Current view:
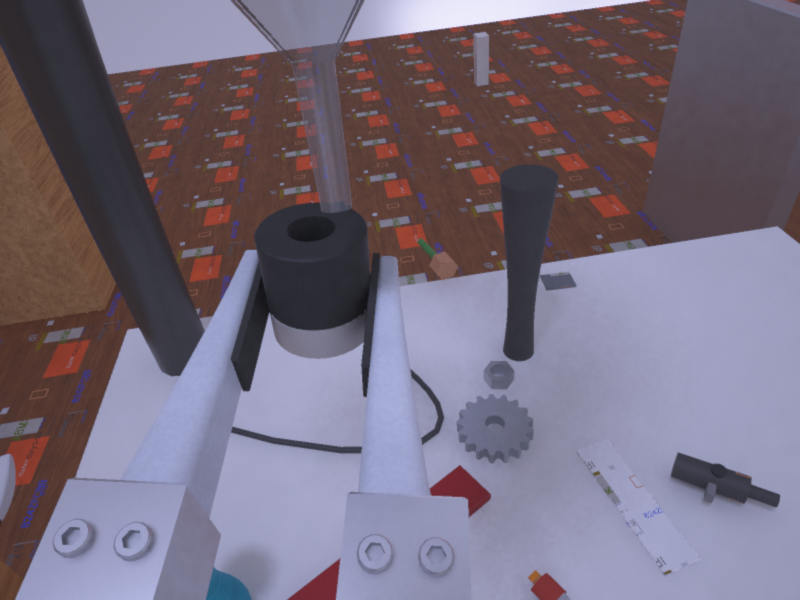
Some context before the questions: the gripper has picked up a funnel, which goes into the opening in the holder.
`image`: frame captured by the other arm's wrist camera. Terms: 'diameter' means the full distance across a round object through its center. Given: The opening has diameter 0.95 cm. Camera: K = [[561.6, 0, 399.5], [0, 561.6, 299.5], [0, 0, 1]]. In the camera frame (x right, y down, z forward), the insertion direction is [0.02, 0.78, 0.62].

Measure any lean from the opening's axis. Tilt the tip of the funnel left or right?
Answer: Left
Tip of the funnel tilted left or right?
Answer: Right
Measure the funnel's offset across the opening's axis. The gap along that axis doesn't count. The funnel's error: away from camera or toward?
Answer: Toward the camera.
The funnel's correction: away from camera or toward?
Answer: Away from the camera.
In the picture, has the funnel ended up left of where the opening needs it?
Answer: No
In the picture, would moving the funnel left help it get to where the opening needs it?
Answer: Yes
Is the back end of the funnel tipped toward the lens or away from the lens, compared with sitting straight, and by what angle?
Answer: Away from the lens, 16°
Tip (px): (336, 208)
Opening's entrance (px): (311, 228)
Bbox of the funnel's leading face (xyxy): [321, 204, 352, 212]
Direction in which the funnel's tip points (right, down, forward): [0.11, 0.92, 0.38]
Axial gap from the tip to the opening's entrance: 10 mm
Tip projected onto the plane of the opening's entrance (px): (342, 260)
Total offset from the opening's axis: 13 mm
